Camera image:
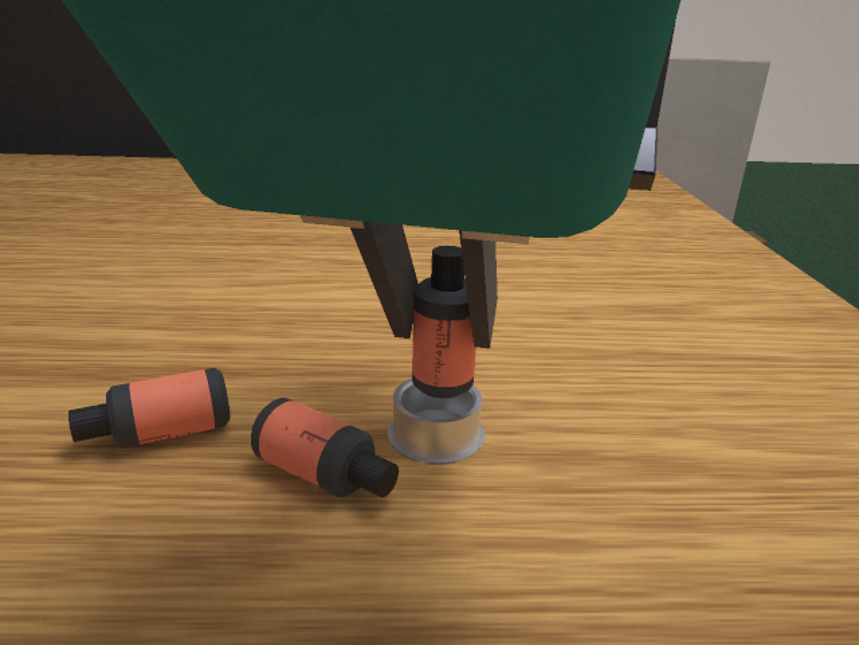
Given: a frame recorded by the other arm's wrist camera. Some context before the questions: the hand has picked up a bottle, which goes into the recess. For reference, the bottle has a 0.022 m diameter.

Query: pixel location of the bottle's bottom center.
(442, 384)

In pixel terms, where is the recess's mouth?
(437, 397)

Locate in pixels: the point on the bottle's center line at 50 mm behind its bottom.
(448, 252)

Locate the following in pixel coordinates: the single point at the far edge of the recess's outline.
(438, 378)

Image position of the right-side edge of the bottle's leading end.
(467, 385)

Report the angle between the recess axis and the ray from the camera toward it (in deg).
57.4°

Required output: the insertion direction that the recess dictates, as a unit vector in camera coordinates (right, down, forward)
[-0.04, 0.90, 0.44]

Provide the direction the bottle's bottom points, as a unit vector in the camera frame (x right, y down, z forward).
[-0.04, 0.90, 0.44]

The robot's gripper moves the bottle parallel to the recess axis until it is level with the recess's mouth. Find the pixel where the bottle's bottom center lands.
(442, 398)

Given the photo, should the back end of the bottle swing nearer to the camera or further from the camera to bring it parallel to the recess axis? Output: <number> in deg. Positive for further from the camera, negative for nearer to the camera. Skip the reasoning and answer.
0.0
